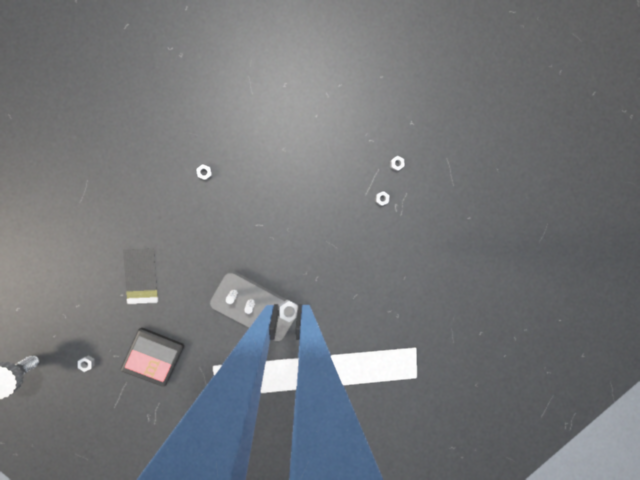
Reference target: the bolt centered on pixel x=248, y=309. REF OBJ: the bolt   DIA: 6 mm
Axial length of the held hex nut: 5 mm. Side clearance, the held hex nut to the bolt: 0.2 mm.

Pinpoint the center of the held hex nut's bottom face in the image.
(287, 309)
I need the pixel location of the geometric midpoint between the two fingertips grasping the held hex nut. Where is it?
(288, 309)
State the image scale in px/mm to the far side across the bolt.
1.3
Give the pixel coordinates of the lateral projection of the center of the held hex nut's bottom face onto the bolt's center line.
(235, 346)
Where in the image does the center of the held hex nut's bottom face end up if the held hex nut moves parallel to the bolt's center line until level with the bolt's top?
(286, 283)
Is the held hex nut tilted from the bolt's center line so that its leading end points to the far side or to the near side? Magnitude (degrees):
Unclear from this view: probably between 1.0° to the near side and 34.0° to the far side. I'd look again from closer, or from another side.
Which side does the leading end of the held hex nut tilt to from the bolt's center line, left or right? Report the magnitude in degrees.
Can't tell exactly from this view: probably between 34.0° left and 0.0°. A closer look or another angle would help.
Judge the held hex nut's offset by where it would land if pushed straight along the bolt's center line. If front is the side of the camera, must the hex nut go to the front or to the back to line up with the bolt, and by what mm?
To the back, 25 mm.
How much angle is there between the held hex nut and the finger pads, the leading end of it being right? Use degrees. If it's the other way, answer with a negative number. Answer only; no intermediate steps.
-15.4
